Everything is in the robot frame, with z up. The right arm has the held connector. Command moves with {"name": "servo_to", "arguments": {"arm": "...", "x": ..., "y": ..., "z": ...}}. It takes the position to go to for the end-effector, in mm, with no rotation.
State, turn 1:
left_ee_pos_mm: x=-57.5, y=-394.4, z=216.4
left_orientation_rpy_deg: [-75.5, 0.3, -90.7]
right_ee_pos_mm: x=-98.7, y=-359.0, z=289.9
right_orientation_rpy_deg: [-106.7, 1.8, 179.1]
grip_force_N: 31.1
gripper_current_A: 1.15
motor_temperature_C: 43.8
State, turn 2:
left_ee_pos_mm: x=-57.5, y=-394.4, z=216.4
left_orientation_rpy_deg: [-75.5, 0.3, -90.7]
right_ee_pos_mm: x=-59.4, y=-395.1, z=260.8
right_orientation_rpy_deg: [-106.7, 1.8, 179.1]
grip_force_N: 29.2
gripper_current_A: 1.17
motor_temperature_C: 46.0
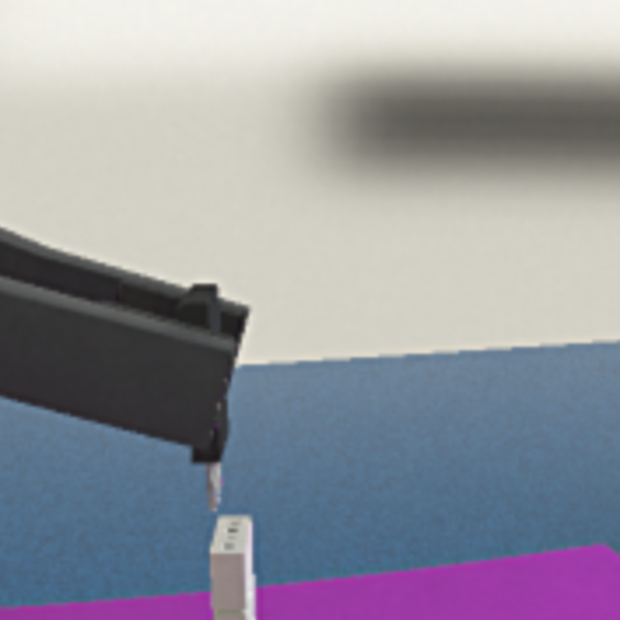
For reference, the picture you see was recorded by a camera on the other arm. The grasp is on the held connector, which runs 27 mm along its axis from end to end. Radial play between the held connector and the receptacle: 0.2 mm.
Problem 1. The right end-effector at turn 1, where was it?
x=-98.7, y=-359.0, z=289.9
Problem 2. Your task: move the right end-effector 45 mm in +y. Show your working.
Now at x=-59.4, y=-395.1, z=260.8
Move by x=0.0, y=45.0, z=0.0
x: -59.4 + 0.0 = -59.4
y: -395.1 + 45.0 = -350.1
z: 260.8 + 0.0 = 260.8
Answer: {"name": "servo_to", "arguments": {"arm": "right", "x": -59.4, "y": -350.1, "z": 260.8}}
